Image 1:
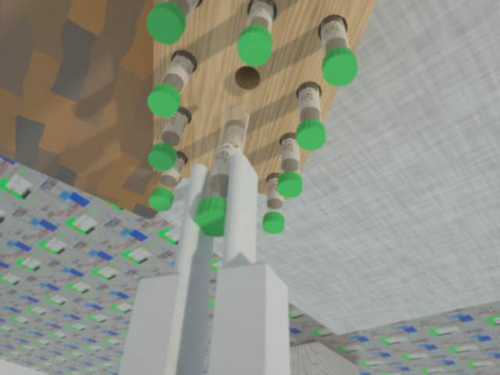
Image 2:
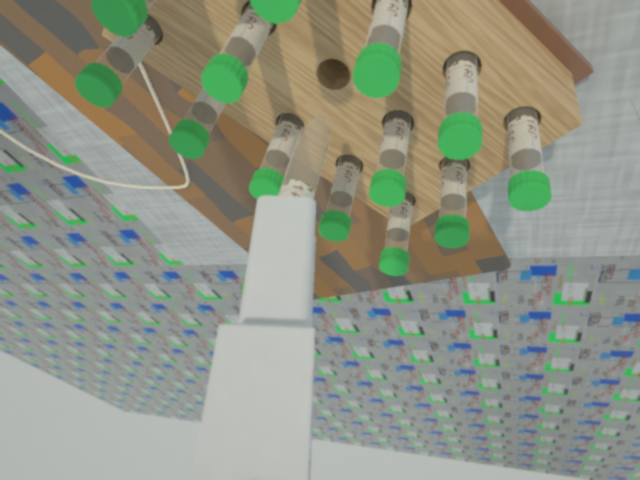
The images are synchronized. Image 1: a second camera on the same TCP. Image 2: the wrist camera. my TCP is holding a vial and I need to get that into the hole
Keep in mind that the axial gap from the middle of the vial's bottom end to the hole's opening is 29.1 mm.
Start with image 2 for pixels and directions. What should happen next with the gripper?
It's lined up and straight, so guide it straight in.
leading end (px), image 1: (240, 104)
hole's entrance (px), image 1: (247, 78)
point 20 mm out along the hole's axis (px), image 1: (243, 94)
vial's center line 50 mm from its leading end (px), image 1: (227, 163)
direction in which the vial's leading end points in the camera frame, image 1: [0.10, -0.71, 0.70]
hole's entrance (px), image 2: (333, 74)
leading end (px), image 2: (320, 117)
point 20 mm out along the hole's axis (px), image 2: (324, 101)
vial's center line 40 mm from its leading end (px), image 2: (299, 186)
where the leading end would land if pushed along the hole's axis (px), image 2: (333, 77)
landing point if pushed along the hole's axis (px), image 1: (245, 79)
